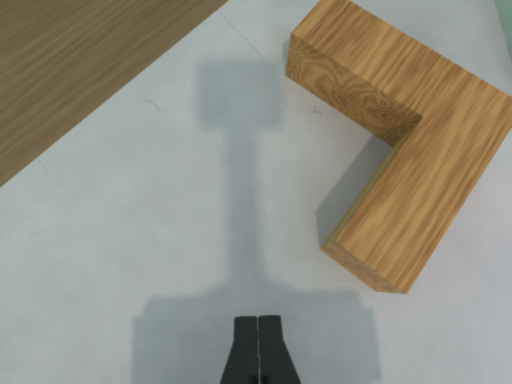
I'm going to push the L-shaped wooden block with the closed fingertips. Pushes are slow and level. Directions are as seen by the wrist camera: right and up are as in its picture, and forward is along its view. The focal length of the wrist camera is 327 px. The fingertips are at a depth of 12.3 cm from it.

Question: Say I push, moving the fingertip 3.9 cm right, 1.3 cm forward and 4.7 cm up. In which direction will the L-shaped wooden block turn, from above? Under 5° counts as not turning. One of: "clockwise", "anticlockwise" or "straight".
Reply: straight

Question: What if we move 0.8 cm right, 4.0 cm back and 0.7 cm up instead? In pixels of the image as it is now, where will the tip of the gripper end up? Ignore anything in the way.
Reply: (292, 357)

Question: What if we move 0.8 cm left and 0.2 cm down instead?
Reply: (237, 329)
